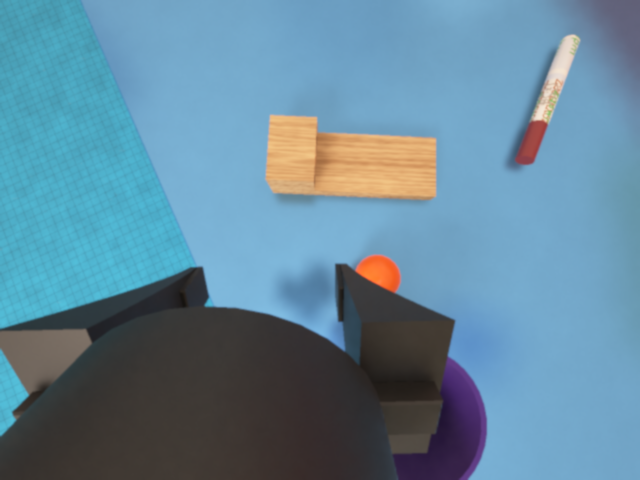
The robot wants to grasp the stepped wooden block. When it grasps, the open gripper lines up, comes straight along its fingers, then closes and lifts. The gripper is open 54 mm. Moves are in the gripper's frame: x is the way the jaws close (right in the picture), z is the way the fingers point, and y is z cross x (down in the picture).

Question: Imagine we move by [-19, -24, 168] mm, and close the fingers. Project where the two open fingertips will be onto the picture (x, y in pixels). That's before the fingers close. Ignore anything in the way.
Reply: [244, 163] and [302, 162]

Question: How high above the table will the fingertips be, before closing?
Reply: 22 mm

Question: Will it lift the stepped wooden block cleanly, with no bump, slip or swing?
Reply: No

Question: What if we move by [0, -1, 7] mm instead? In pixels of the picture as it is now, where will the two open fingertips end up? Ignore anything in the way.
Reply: [211, 270] and [333, 268]

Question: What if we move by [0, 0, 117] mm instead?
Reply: [257, 203] and [325, 202]
